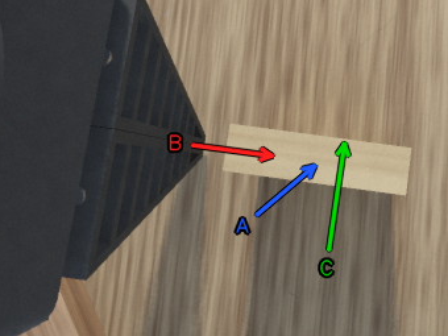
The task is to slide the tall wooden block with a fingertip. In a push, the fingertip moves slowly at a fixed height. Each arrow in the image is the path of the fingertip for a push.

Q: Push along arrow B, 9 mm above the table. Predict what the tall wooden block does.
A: It slides along with almost no turn.
